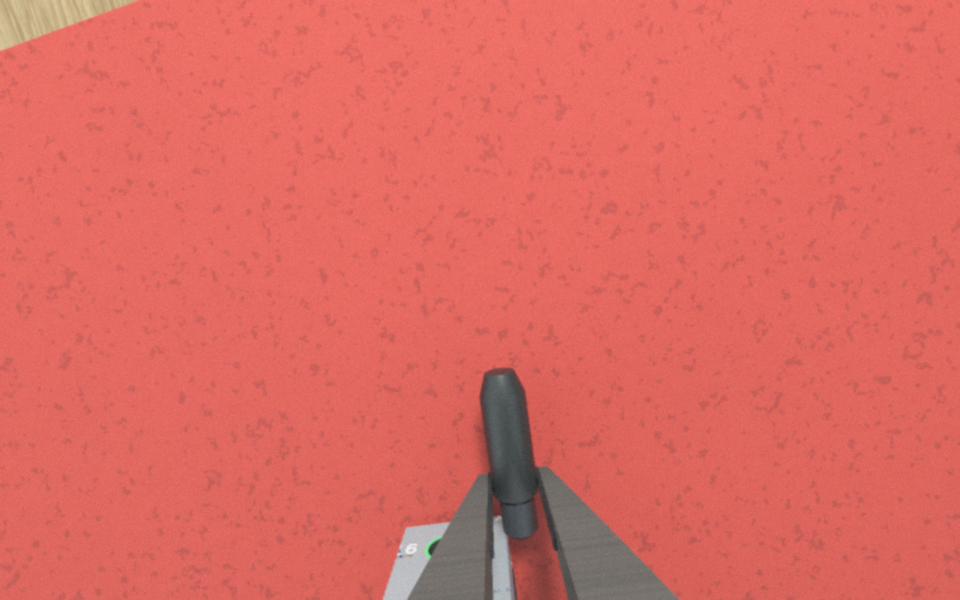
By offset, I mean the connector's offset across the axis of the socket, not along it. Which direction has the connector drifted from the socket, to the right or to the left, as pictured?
It has drifted to the right.

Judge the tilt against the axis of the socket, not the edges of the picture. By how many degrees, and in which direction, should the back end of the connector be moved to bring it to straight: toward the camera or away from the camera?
2°, away from the camera

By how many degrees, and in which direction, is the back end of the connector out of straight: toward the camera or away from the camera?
2°, toward the camera
